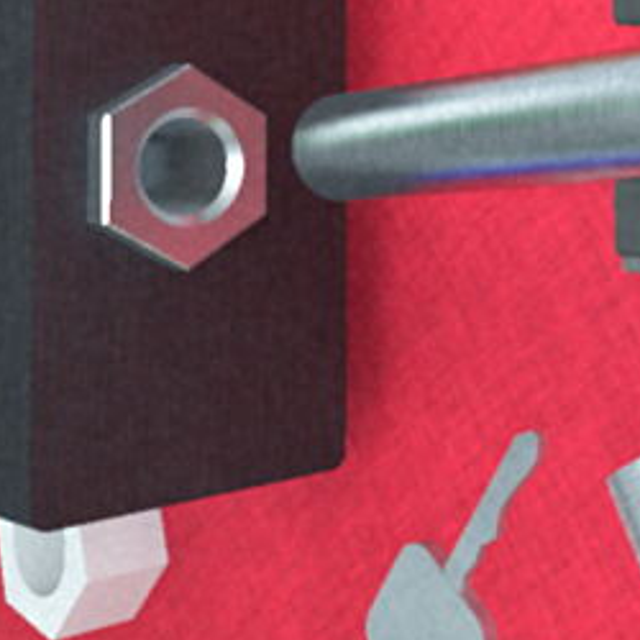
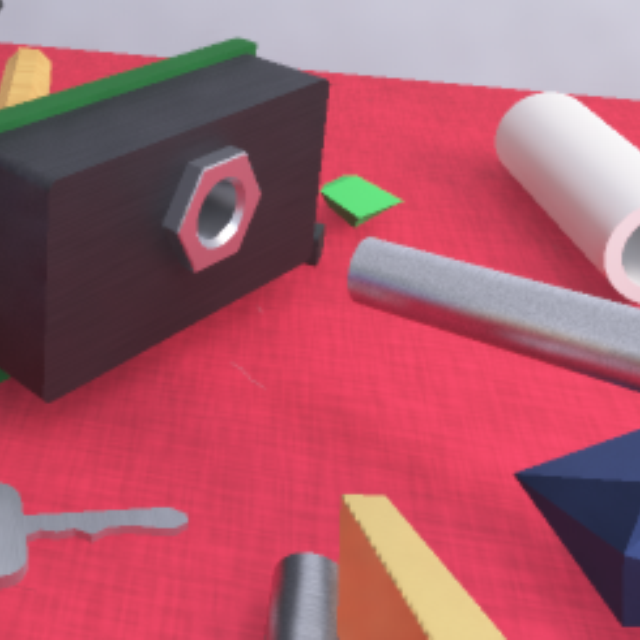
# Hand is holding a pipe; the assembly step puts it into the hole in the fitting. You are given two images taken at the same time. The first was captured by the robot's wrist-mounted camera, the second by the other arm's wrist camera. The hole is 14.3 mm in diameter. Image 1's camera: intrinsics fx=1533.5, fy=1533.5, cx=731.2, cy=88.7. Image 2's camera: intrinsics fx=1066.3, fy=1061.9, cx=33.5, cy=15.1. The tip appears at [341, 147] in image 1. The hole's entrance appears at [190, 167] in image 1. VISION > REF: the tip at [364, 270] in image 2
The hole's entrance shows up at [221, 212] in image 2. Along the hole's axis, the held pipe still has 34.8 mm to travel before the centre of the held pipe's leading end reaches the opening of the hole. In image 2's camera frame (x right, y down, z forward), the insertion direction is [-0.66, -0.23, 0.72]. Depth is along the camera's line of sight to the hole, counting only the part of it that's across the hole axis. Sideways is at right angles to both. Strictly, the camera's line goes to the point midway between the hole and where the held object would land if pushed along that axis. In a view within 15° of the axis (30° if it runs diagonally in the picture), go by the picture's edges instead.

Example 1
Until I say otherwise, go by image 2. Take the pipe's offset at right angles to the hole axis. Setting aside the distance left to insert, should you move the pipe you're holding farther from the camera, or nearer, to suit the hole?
Nearer

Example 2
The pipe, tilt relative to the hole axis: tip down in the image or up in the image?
down

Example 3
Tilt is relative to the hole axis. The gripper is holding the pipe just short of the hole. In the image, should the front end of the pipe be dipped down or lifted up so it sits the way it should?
up
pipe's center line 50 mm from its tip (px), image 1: [583, 119]
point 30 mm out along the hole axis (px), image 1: [317, 171]
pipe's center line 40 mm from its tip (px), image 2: [570, 330]
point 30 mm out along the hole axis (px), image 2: [335, 265]
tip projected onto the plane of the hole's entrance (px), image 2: [230, 208]
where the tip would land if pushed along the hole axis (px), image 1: [190, 145]
